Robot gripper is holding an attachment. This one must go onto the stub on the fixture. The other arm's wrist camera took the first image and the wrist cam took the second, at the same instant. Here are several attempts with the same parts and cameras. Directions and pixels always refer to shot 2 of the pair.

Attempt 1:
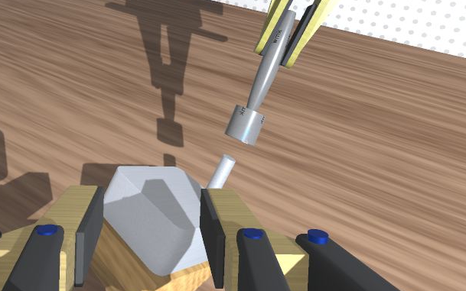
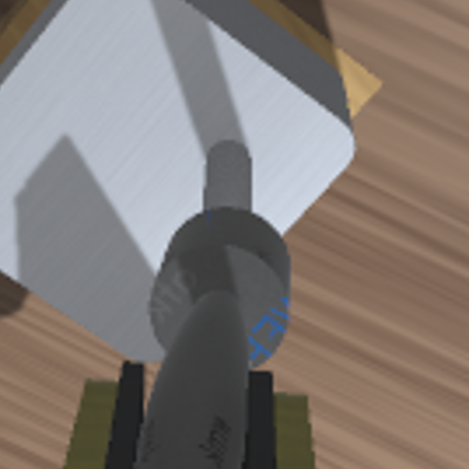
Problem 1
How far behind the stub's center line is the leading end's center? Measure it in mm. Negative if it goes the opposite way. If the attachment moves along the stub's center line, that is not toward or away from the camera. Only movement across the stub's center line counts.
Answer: -2.1
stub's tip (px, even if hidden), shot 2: (225, 245)
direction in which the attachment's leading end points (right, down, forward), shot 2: [0.10, -0.22, 0.97]

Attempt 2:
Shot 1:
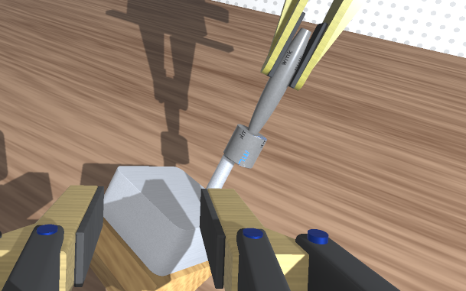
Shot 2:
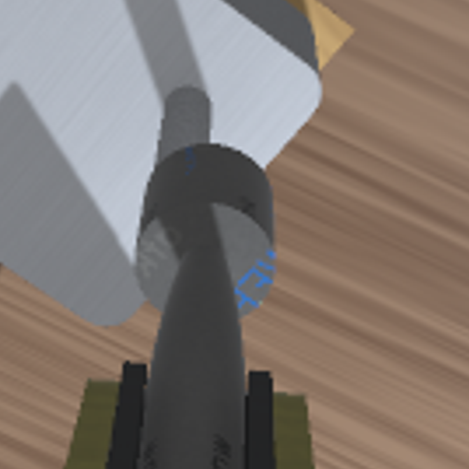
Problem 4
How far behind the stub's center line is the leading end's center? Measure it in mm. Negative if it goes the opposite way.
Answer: 0.4
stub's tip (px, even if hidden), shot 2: (178, 191)
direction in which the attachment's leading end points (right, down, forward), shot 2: [0.06, -0.41, 0.91]

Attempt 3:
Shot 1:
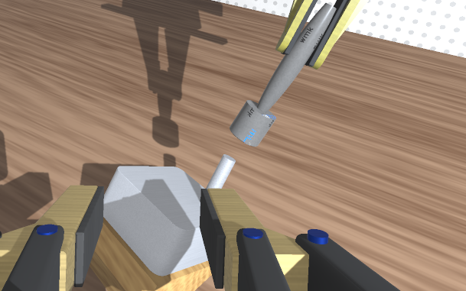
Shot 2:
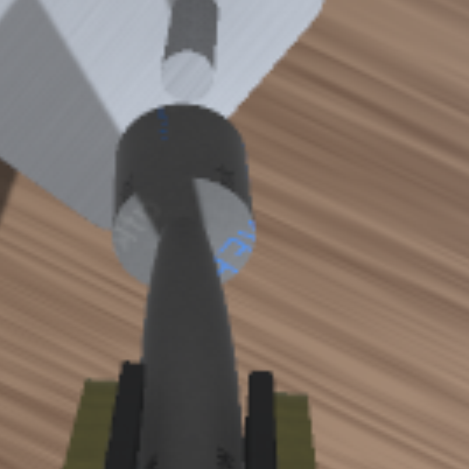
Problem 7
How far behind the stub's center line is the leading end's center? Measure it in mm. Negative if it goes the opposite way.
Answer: 5.0
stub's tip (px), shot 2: (187, 76)
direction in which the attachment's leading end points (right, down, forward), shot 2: [-0.01, -0.53, 0.85]

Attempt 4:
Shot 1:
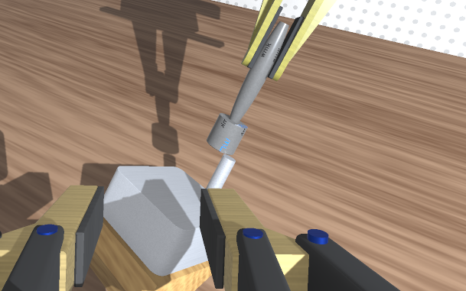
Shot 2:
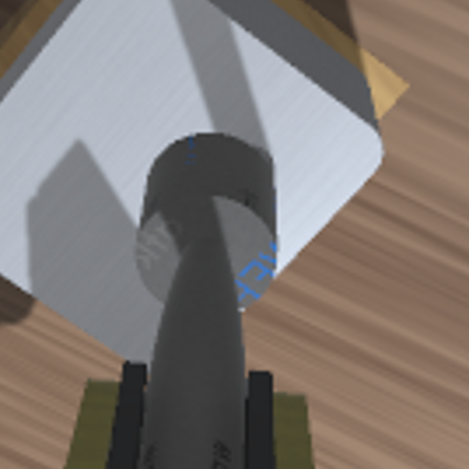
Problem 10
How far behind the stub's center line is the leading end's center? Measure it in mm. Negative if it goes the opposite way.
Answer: -8.8
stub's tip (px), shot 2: (250, 257)
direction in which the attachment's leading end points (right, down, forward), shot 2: [0.06, -0.44, 0.90]
